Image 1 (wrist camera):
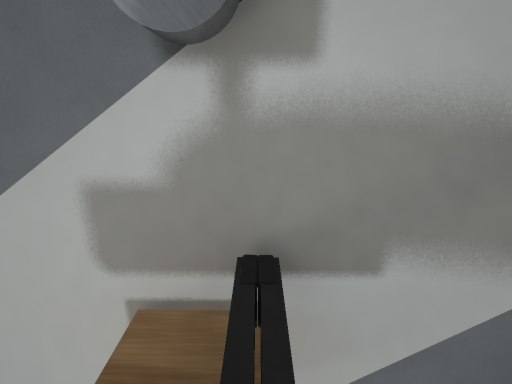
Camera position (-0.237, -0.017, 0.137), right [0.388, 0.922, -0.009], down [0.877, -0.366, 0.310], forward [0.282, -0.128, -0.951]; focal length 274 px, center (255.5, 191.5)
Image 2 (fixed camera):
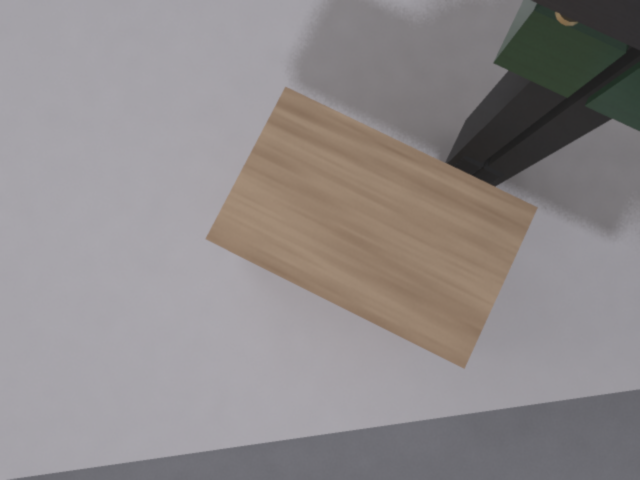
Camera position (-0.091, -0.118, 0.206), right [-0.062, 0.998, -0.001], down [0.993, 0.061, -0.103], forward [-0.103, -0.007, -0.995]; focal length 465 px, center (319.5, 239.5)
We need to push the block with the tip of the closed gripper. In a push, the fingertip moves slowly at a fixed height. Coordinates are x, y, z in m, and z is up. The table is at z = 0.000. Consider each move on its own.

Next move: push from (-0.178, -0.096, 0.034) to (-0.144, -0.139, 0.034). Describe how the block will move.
It slides, and turns counterclockwise by about 25° (seen from above).

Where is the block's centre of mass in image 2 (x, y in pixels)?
(362, 235)

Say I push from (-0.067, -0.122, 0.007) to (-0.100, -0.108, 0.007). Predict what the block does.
It slides along with almost no turn.

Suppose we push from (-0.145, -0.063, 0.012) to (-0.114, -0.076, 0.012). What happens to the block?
It slides, and turns clockwise by about 20° (seen from above).

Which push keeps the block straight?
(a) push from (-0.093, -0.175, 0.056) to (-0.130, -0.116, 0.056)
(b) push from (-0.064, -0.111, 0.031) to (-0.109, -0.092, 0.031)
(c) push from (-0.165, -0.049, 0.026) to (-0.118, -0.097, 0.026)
(c)

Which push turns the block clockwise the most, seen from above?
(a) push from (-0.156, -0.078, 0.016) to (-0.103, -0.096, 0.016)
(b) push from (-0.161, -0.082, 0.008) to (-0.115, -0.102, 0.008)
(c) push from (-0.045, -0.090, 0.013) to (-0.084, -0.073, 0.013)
(a)
